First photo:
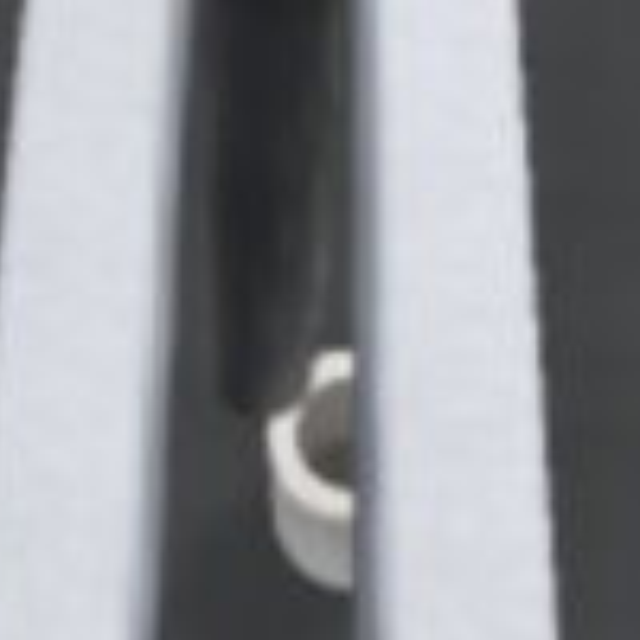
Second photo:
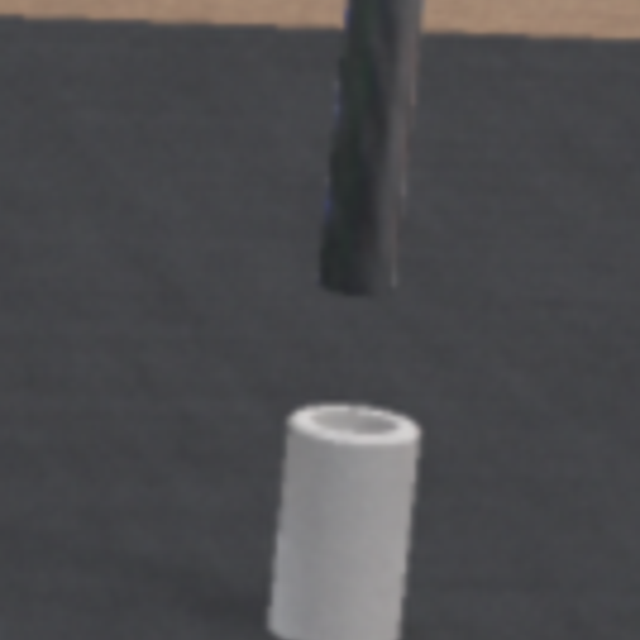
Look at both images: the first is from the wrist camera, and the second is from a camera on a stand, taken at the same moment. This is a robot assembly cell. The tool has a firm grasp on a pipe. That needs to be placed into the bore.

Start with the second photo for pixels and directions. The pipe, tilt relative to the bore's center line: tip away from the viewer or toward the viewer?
Away
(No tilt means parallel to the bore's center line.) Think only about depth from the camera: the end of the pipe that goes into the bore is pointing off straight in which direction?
Away from the camera
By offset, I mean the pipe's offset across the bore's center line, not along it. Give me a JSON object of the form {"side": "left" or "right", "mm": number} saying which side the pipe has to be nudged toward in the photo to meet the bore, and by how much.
{"side": "right", "mm": 1.0}
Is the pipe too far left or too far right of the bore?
left
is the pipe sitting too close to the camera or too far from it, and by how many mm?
too far from the camera, 5.7 mm
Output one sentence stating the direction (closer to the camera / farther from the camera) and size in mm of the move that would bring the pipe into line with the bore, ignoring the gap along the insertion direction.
Move it 5.7 mm closer to the camera.
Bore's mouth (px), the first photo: (352, 433)
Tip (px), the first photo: (262, 367)
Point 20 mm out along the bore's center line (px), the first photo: (350, 341)
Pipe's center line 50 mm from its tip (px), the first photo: (269, 86)
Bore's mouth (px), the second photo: (354, 422)
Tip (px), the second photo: (356, 286)
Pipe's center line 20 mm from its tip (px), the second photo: (379, 61)
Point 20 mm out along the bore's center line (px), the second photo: (377, 195)
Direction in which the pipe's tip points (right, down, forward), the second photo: [-0.07, 0.95, 0.32]
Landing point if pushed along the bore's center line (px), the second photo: (344, 405)
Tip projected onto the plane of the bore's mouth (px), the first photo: (267, 415)
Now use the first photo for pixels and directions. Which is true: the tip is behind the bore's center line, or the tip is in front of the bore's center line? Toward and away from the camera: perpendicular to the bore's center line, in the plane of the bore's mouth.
Behind
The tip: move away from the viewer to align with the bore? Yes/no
No
